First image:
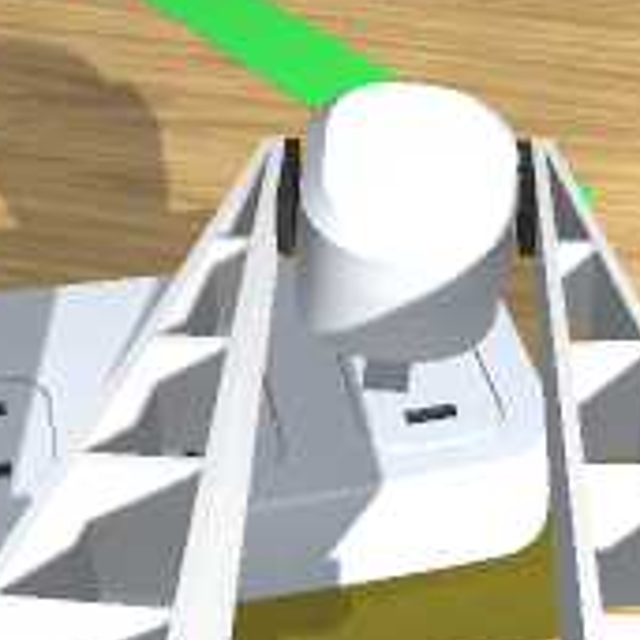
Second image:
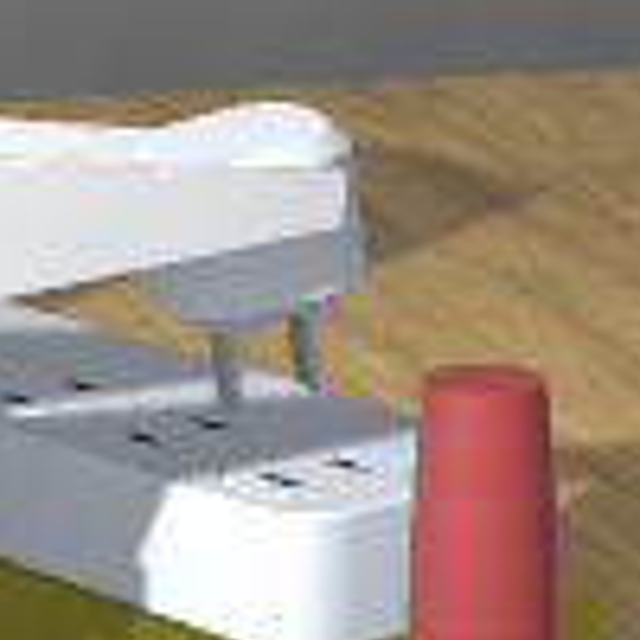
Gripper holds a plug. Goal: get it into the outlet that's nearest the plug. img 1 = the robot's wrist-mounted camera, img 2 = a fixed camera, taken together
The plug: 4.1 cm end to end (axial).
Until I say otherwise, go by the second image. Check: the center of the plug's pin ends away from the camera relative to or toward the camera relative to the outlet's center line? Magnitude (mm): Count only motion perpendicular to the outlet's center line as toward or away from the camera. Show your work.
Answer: The second image: tip at (269,397), outlet at (314,472)
The first image: tip at (386,353), outlet at (419,385)
Let g be the gap along the axis, d the offset away from the second image's camera, and s the offset to the right in the second image
s ≈ -6.5 mm
In the second image it looks 11.1 mm out along the axis: 0.96 g + 0.27 d = 11.1
In the first image it looks -4.9 mm across the axis (right is positive): -0.91 d + 0.42 s = -4.9
Solving: g = 10.9 mm, d = 2.4 mm
So: away, 2.4 mm
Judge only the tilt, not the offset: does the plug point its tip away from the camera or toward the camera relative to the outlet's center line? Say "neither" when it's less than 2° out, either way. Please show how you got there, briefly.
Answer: If it were straight, the plug would be seen about 76° from end-on
It's seen about 68° from end-on
Its rear end leans 76 - 68 = 8° toward the camera, so its tip points away from the camera
So: away
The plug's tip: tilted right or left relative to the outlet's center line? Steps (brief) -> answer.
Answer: Tip at (269,397)
30 mm back along its center line: (244,206)
If it were straight, that would be at (267,197)
The difference has a component of 23.3 px left
At about 6.91 px/mm, that's 23.3 / 6.91 = 3.4 mm
Its rear end leans asin(3.4 / 30) = 7° that way, so its tip points right
So: right
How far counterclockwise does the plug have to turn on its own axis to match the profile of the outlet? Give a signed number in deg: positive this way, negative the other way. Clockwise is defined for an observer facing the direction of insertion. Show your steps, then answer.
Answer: Across its tip, its midline runs from (226,410) to (312,384)
Matched to the outlet, that would run from (233,414) to (305,381)
So it's rolled about 16° clockwise
So: 16
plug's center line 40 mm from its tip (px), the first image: (411,160)
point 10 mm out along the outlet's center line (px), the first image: (421,336)
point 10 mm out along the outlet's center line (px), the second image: (314,407)
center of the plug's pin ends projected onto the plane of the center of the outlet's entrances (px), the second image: (270,469)
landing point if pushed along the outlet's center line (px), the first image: (385,406)
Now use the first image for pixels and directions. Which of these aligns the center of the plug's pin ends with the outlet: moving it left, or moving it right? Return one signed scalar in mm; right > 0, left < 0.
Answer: 4.9
